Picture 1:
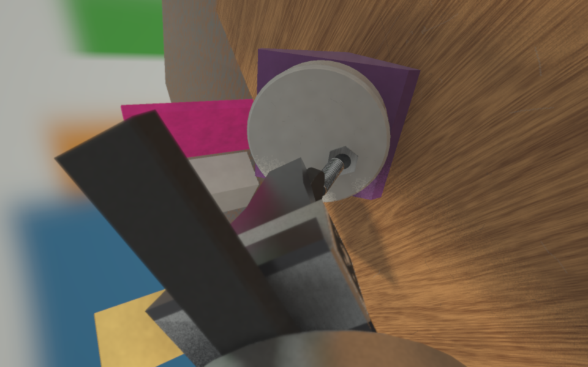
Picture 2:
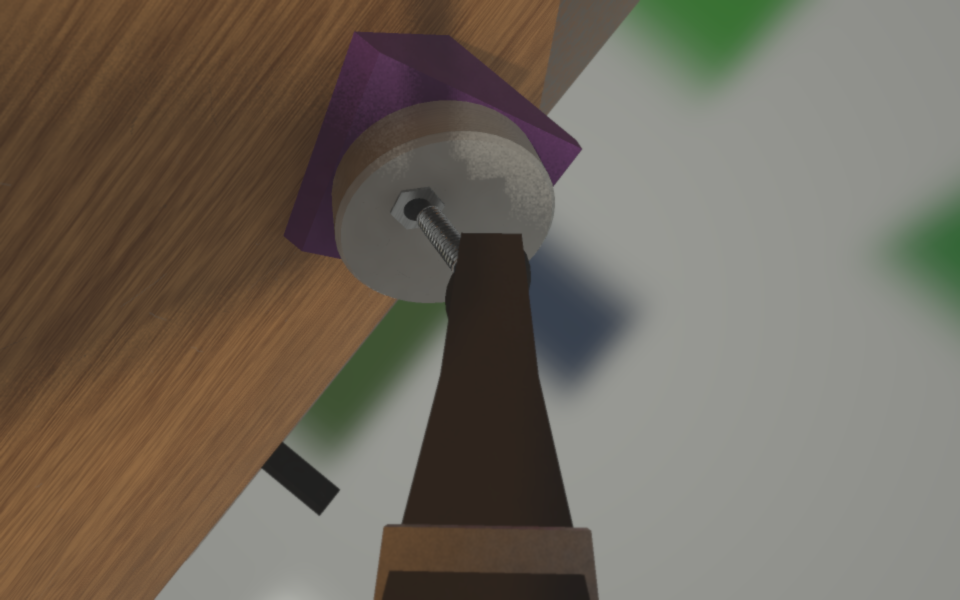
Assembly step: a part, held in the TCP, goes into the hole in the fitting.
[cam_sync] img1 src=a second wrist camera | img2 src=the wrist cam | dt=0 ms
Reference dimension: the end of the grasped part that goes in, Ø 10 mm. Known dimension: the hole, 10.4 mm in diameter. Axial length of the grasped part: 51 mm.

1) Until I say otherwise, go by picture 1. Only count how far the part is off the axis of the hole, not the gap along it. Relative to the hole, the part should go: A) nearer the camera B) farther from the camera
A
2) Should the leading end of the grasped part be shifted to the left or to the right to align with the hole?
right
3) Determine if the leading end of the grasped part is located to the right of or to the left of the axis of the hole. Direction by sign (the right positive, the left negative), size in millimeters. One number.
-2.9
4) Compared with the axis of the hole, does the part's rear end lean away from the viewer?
yes
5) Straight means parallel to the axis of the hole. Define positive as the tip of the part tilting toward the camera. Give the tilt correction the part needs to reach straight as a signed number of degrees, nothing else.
-8
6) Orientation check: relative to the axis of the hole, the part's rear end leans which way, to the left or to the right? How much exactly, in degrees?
left, 14 deg
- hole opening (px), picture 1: [342, 161]
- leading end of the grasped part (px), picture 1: [336, 164]
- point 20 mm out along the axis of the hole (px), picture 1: [339, 177]
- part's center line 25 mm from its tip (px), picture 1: [319, 187]
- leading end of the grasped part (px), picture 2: [428, 216]
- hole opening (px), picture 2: [417, 209]
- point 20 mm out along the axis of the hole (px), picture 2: [428, 248]
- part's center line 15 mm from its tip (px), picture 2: [448, 242]
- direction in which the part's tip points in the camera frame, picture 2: [-0.52, -0.69, 0.51]
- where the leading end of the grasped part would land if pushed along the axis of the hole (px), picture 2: [426, 209]
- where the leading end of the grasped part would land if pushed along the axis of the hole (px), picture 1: [337, 162]
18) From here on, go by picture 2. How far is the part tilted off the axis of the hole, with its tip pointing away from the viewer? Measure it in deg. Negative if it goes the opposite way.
-2
